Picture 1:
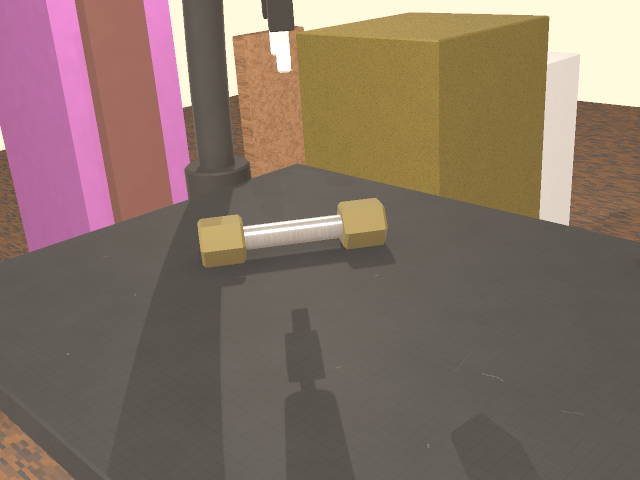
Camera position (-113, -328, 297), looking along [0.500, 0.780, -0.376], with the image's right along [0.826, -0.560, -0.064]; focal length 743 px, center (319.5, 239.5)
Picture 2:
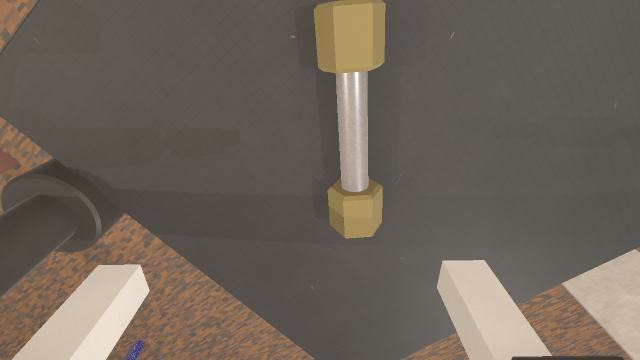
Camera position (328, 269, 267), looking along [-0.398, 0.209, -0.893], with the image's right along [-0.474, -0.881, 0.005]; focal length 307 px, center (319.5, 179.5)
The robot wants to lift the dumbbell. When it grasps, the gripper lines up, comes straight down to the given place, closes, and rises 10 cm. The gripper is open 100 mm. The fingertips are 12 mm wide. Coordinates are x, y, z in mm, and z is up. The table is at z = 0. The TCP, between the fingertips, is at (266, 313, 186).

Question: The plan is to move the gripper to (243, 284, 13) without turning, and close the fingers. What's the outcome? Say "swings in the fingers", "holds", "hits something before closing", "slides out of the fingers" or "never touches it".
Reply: holds
